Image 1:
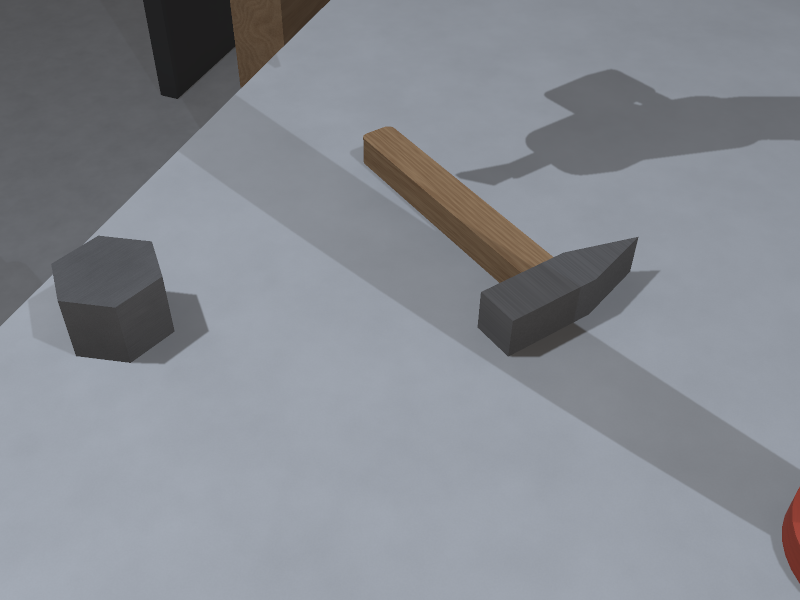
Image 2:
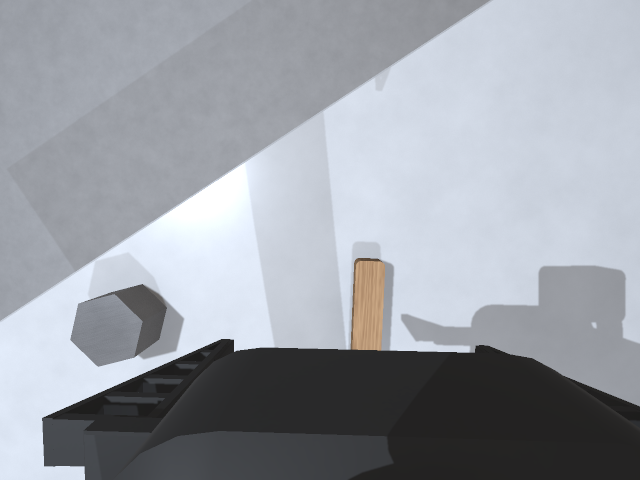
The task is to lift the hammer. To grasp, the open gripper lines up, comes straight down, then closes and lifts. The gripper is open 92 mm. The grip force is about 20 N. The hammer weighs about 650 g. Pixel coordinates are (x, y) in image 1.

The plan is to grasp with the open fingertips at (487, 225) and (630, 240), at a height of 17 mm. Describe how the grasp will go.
A finger hits the hammer on the way in.
